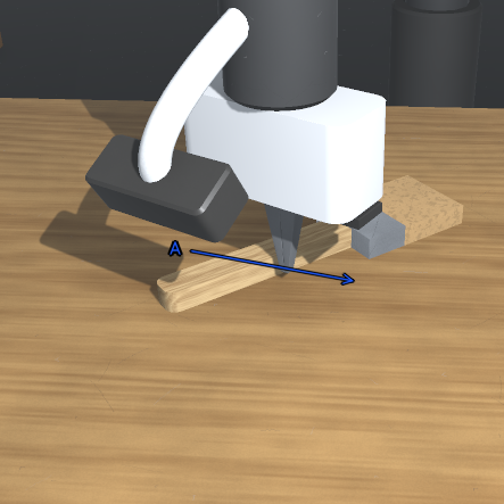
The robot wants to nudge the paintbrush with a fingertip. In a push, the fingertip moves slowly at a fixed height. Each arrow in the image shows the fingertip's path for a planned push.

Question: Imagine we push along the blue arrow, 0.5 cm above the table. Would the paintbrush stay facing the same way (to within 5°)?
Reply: No.
